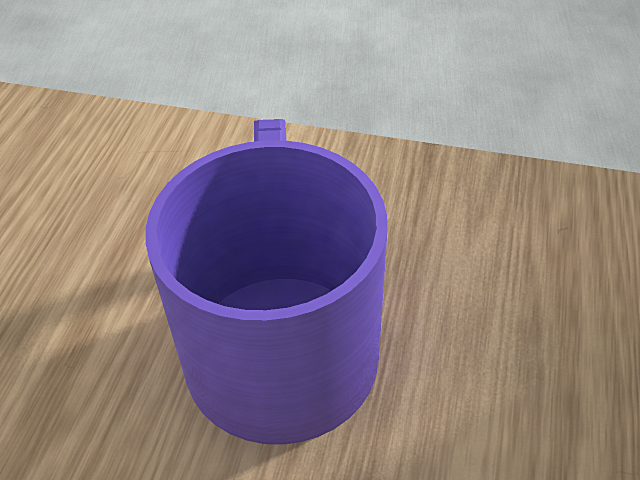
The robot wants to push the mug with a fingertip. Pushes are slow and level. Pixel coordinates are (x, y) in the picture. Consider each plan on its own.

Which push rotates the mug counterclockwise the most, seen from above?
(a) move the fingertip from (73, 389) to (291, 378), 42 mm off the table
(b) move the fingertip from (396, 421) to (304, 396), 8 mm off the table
(a)

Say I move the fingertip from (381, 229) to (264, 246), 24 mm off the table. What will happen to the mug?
It slides, and turns counterclockwise by about 20° (seen from above).

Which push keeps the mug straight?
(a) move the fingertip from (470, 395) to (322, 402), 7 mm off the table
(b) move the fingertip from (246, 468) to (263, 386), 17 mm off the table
(b)
